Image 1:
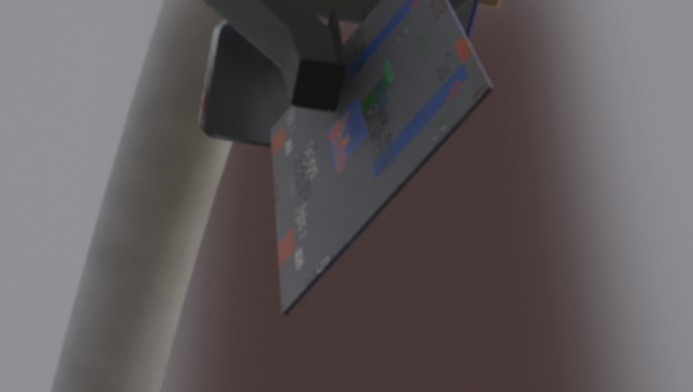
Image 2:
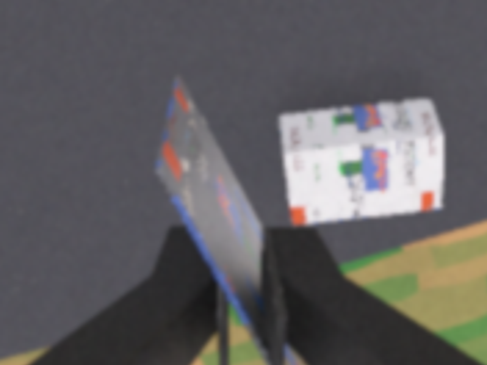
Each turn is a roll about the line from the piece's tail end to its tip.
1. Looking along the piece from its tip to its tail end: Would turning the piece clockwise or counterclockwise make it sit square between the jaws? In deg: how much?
28 deg counterclockwise
